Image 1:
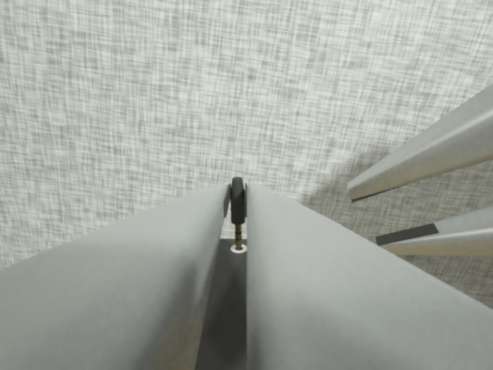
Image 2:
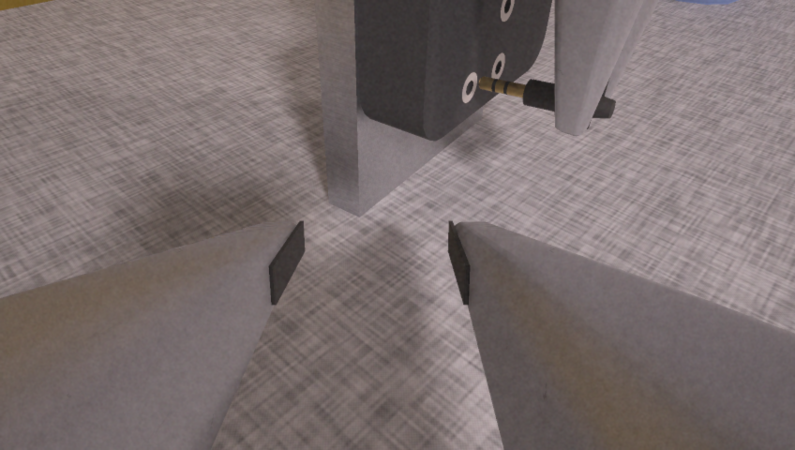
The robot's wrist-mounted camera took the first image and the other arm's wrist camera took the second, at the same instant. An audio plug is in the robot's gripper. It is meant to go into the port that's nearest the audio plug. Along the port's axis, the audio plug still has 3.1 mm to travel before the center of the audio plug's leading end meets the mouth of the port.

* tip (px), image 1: (238, 245)
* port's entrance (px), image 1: (238, 248)
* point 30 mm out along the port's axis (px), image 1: (238, 193)
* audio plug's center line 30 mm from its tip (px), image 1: (237, 190)
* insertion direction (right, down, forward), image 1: [0.00, 0.96, 0.27]
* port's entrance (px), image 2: (469, 87)
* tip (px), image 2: (480, 82)
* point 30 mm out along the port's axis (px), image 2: (571, 118)
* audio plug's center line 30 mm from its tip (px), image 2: (588, 104)
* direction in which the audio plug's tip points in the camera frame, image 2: [-0.82, -0.31, 0.47]
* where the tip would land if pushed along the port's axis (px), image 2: (470, 79)
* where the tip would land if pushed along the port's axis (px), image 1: (238, 251)
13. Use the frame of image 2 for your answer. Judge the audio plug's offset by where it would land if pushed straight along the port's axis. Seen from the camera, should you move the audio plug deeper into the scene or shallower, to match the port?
Deeper
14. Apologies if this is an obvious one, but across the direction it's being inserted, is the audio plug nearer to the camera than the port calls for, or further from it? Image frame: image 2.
nearer
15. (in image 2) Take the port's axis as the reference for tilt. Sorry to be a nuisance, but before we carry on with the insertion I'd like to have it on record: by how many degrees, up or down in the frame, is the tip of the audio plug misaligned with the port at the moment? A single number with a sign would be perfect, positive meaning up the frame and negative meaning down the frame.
-4°
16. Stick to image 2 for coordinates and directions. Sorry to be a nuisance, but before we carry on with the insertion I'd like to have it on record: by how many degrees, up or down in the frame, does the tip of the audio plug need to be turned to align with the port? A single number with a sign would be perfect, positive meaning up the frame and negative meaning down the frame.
+4°
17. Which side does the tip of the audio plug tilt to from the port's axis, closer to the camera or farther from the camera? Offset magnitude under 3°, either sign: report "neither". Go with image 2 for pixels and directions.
neither
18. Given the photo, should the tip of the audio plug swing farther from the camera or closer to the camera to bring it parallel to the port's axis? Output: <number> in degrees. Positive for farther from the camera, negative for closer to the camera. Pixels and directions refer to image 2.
-2
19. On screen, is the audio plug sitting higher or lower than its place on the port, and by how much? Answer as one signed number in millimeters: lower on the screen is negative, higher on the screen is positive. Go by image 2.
+2 mm
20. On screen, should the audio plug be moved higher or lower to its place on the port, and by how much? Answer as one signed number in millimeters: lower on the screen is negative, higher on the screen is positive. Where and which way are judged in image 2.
-2 mm
